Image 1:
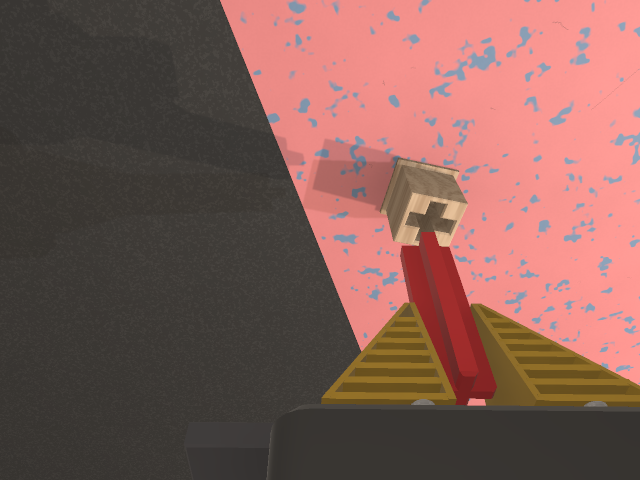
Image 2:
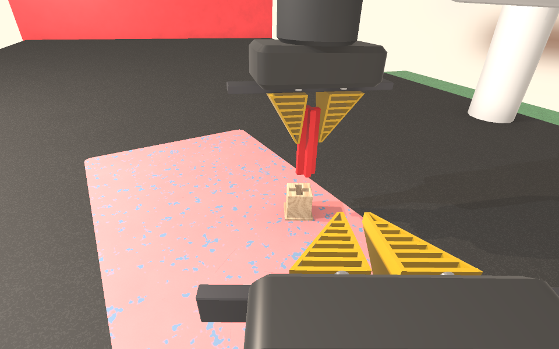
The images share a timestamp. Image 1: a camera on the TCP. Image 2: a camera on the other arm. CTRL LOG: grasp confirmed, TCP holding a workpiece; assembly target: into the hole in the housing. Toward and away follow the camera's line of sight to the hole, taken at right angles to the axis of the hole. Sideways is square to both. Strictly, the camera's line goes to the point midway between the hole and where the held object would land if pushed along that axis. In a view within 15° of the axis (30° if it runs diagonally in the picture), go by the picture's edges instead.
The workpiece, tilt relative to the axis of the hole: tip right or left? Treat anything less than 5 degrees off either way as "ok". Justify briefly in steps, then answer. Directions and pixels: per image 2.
Tip at [305, 173]
50 mm back along its center line: [309, 119]
If it were straight, that would be at [309, 120]
The difference has a component of 0.4 px left
At about 1.23 px/mm, that's 0.4 / 1.23 = 0.3 mm
Its tail end leans asin(0.3 / 50) = 0° that way
=> ok
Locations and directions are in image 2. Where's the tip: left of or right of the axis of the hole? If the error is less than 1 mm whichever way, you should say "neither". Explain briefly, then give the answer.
Tip at [305, 173], hole at [299, 189]
Gap along the axis ≈ 14.8 mm
Pushed straight in, it lands at [304, 187]
Its miss has a component of 4.3 px right
Scale that way ≈ 1.1 px/mm
Offset = 4.3 / 1.1 = 3.9 mm
=> right
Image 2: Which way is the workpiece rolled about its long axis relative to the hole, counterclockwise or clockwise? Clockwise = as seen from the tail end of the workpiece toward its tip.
counterclockwise
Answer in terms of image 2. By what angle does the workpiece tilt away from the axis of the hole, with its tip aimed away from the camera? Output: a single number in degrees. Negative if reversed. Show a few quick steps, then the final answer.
If it were straight, the workpiece would be seen about 60° from end-on
It's seen about 63° from end-on
Its tail end leans 63 - 60 = 3° farther from the camera, so its tip points closer to the camera
=> -3
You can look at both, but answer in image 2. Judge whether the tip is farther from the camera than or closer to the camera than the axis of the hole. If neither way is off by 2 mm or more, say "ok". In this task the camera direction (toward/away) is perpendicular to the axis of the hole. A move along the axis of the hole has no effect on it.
farther
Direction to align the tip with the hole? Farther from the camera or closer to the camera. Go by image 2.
closer
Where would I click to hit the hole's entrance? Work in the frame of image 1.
[430, 223]
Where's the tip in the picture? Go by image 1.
[424, 249]
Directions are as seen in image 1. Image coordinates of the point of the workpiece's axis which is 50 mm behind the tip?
[454, 363]
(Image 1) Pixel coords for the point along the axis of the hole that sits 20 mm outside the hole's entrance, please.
[441, 254]
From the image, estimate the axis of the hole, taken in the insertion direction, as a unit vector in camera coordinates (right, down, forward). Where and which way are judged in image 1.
[-0.01, -0.55, 0.83]
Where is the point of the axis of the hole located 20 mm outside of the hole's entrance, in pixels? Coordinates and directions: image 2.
[300, 170]
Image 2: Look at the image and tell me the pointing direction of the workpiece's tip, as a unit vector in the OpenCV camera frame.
[-0.03, 0.90, 0.44]
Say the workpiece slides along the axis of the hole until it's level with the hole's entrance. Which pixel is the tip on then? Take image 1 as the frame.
[416, 227]
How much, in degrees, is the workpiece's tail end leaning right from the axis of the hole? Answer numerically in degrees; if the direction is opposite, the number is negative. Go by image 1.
-2
